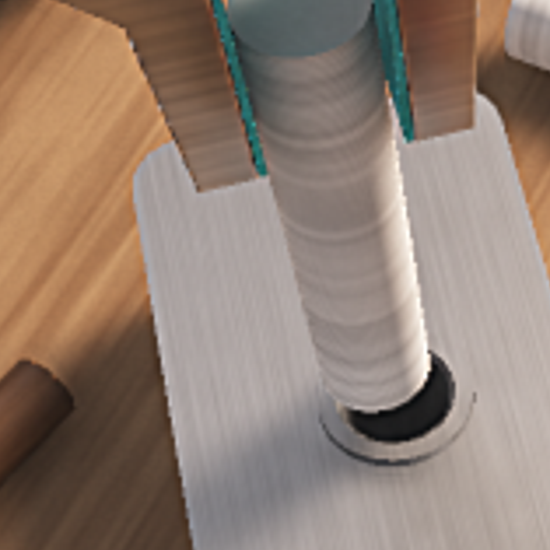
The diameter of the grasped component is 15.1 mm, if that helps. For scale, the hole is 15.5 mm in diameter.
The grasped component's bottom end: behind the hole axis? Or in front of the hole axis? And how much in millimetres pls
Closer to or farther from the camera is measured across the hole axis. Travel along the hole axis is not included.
0 mm
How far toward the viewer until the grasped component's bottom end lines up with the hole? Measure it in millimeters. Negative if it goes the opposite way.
0
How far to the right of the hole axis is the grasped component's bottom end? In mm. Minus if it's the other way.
-2
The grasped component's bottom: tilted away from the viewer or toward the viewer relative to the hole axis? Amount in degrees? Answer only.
0°
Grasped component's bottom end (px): [374, 365]
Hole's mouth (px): [394, 392]
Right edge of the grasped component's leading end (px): [428, 355]
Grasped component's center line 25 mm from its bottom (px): [349, 243]
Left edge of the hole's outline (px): [340, 402]
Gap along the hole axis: 7 mm
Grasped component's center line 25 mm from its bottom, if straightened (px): [351, 244]
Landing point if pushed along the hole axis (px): [380, 395]
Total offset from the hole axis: 2 mm
